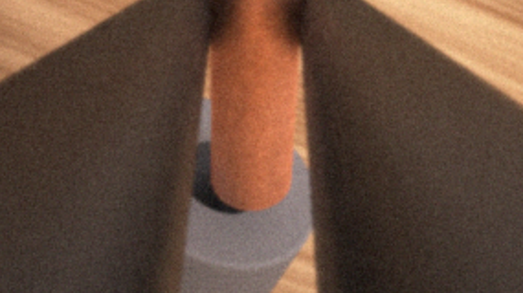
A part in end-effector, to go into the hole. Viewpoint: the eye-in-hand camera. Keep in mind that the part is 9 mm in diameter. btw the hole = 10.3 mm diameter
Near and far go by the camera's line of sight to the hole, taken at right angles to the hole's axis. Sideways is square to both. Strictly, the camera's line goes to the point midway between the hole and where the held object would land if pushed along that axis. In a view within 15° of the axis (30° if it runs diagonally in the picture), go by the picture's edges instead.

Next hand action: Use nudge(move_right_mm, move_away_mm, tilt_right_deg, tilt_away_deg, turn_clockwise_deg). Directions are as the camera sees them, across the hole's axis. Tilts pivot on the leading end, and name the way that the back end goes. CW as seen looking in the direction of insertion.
nudge(-3.2, 1.7, 18, 10, 0)
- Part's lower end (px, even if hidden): [251, 182]
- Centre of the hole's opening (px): [221, 176]
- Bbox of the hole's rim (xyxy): [179, 141, 263, 213]
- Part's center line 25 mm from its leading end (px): [255, 29]
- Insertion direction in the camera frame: [-0.36, 0.68, 0.65]
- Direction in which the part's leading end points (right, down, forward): [-0.01, 0.70, 0.71]
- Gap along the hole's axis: 3.5 mm
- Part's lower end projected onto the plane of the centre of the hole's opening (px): [239, 200]
